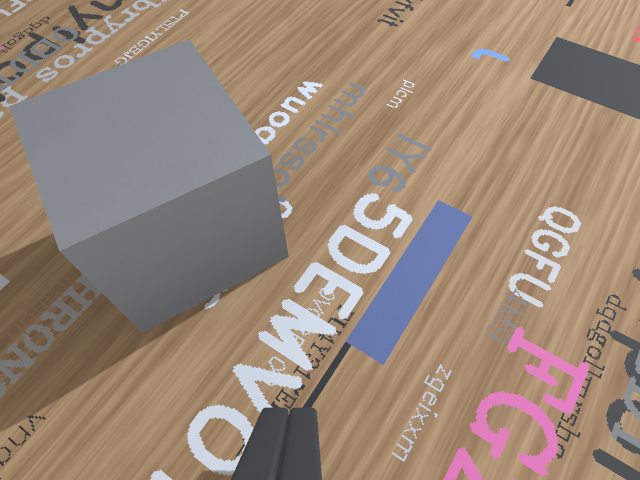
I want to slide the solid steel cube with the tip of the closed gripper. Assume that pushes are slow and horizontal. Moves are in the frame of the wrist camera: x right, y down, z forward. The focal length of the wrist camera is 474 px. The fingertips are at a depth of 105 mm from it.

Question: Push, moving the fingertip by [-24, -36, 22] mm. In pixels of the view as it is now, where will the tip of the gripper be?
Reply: [205, 262]

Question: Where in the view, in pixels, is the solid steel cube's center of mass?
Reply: [165, 190]

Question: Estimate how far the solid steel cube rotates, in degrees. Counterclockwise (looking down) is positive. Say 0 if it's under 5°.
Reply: 0
